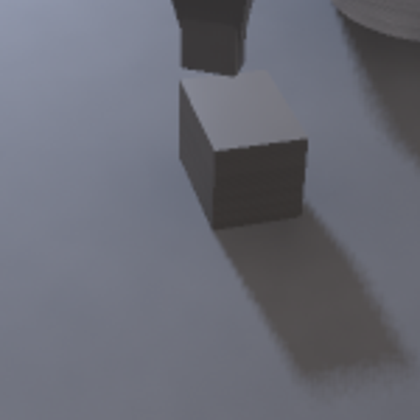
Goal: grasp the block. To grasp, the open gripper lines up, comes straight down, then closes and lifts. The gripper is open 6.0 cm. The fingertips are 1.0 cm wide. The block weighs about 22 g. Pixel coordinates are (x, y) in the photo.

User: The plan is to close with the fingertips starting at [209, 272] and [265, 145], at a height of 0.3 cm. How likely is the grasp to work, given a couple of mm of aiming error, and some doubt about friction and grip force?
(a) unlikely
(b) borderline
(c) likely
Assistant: a
